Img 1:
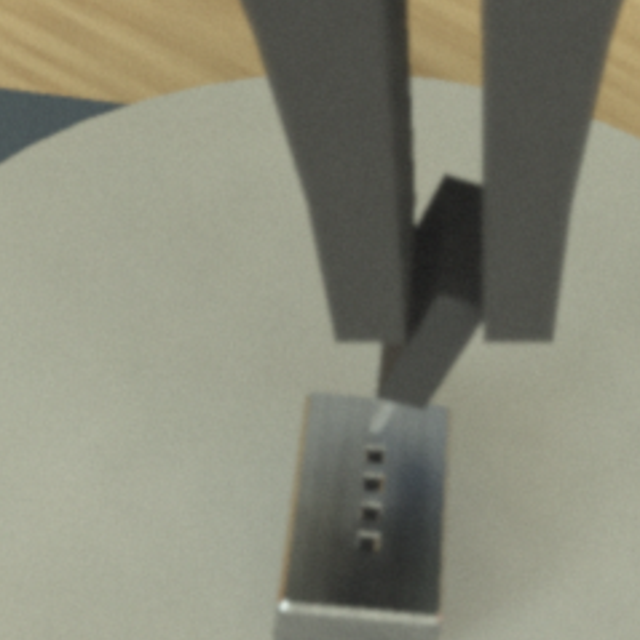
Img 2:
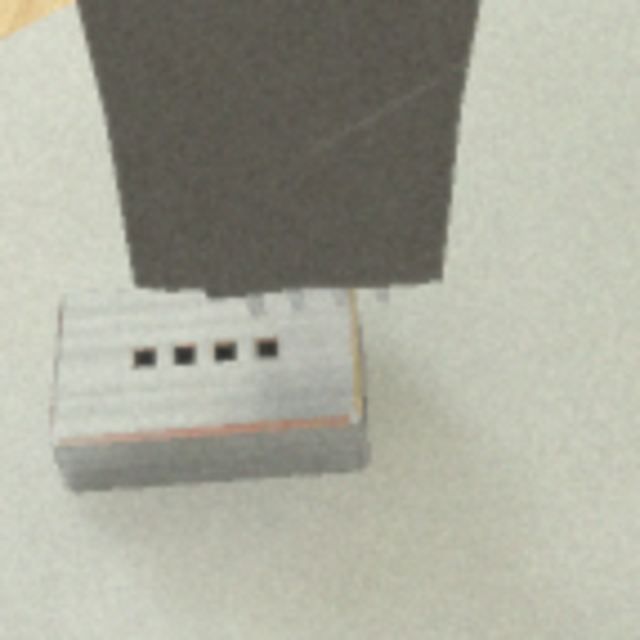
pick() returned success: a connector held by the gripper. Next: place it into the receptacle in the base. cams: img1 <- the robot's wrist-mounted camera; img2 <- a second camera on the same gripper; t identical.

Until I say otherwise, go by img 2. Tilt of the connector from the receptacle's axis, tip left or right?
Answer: right
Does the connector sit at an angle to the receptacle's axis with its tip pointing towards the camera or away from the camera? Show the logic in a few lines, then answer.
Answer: Tip at (321, 303)
10 mm back along its center line: (291, 231)
If it were straight, that would be at (304, 196)
The difference has a component of 28.5 px towards the camera
At about 13.88 px/mm, that's 28.5 / 13.88 = 2.1 mm
Its rear end leans asin(2.1 / 10) = 12° that way, so its tip points away from the camera
Final answer: away
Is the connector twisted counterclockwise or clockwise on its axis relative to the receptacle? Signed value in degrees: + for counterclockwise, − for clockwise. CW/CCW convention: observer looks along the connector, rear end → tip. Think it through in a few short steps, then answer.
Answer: Across its tip, its midline runs from (252, 311) to (389, 295)
Matched to the receptacle, that would run from (252, 311) to (389, 295)
So it's rolled about 0°
Final answer: 0
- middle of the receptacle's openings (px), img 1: (371, 497)
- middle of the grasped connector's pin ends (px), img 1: (379, 385)
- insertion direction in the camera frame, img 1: [-0.16, 0.72, 0.67]
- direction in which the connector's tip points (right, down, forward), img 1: [-0.37, 0.62, 0.69]
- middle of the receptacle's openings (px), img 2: (204, 352)
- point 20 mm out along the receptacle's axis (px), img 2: (152, 135)
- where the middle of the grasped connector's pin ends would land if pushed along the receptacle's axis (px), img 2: (326, 338)
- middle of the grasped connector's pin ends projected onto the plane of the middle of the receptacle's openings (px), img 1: (374, 414)
